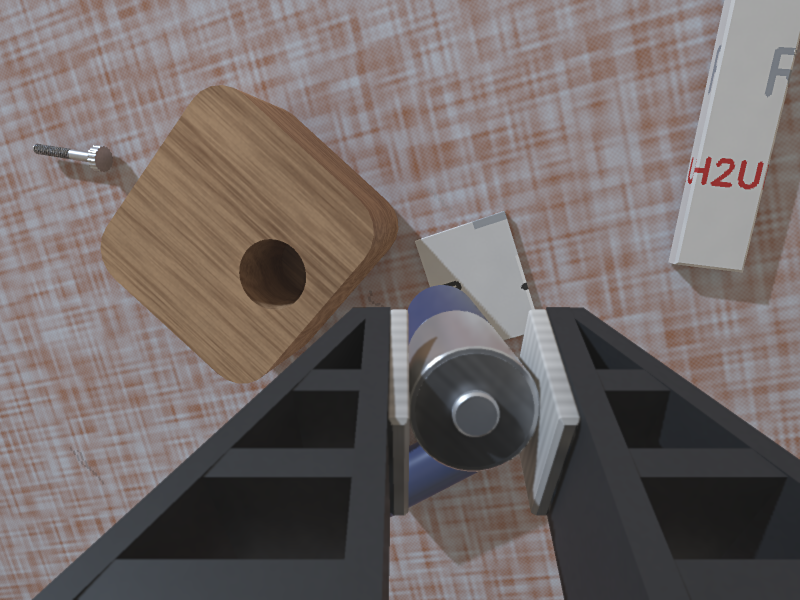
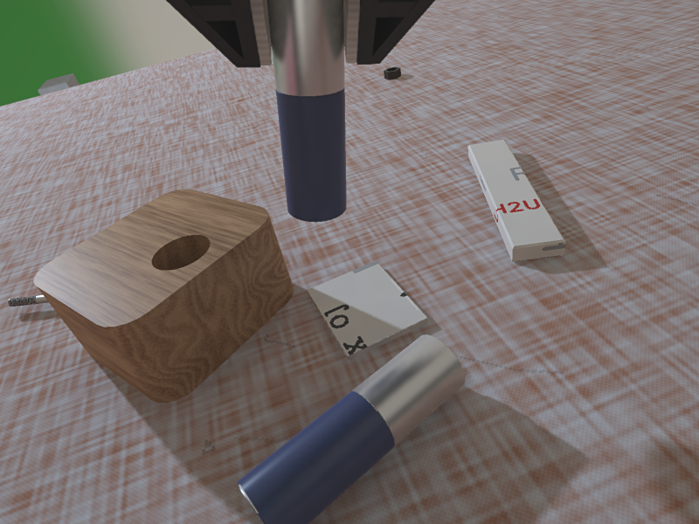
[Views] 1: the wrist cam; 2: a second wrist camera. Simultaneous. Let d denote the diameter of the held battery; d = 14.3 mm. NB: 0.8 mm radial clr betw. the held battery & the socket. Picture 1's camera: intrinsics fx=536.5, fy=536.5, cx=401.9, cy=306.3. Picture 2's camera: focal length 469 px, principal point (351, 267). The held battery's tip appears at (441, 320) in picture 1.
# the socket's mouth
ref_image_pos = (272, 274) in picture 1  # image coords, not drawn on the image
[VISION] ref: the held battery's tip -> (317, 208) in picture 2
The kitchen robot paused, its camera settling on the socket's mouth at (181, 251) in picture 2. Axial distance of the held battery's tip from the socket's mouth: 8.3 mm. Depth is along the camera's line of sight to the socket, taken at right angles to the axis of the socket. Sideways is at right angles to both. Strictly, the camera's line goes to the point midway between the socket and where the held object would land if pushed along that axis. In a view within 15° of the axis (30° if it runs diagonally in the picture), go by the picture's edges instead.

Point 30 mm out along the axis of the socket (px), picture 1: (199, 297)
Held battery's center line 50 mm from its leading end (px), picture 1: (474, 411)
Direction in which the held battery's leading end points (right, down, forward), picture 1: [0.00, -0.17, 0.99]
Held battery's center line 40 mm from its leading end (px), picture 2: (306, 24)
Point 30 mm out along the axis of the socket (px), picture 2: (128, 147)
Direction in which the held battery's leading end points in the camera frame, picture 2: [0.01, 0.81, 0.58]
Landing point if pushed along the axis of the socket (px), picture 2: (324, 236)
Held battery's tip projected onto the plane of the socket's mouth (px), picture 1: (445, 312)
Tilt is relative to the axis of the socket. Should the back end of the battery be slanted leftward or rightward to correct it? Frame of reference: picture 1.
It should be slanted leftward.
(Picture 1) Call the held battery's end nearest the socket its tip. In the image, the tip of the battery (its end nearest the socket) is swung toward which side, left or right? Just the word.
left
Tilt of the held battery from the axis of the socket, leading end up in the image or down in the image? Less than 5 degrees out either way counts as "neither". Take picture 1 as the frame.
neither
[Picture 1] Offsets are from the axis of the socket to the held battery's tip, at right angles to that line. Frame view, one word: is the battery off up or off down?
down
